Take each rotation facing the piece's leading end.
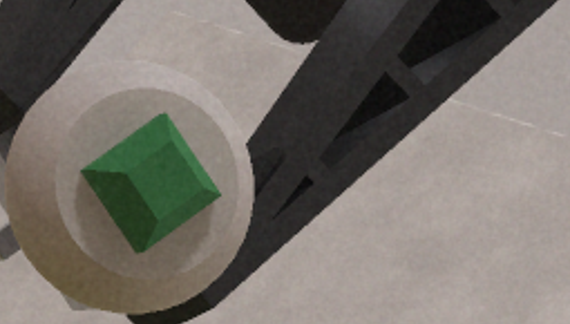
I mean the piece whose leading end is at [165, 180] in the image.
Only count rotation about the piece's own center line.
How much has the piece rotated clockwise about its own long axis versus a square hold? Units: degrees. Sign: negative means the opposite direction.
11
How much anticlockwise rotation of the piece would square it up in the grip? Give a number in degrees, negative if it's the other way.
11
